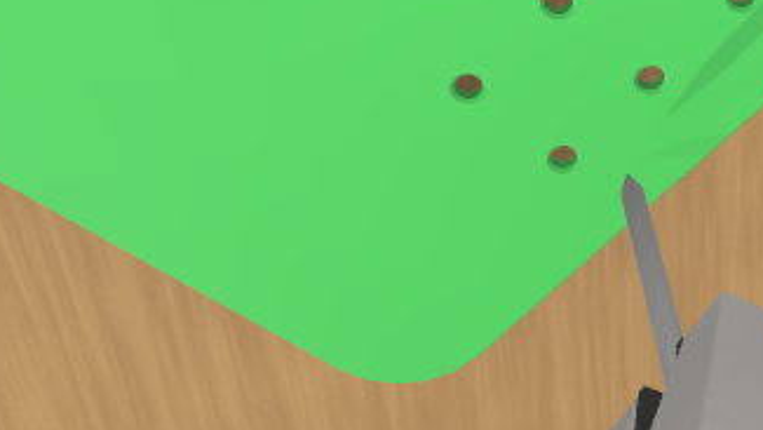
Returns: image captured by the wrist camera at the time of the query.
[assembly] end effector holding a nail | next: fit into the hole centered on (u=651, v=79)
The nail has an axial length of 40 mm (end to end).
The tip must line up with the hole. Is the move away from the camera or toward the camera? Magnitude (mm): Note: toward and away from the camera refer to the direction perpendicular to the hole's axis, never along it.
Toward, 9 mm

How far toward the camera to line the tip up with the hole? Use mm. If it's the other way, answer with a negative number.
9

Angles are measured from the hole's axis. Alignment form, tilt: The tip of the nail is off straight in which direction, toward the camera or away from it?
The tip is off straight by 4° away from the camera.

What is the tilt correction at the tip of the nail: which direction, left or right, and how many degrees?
Right, 3°

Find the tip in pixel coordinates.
(627, 175)

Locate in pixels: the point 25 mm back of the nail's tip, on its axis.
(666, 327)

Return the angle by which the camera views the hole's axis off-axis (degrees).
31°

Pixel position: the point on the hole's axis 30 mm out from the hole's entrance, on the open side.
(689, 268)

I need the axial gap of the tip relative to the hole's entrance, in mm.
3 mm

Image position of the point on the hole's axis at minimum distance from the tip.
(654, 95)

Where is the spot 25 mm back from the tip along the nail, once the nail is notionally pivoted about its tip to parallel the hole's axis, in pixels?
(652, 345)

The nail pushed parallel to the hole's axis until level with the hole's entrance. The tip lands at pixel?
(625, 157)
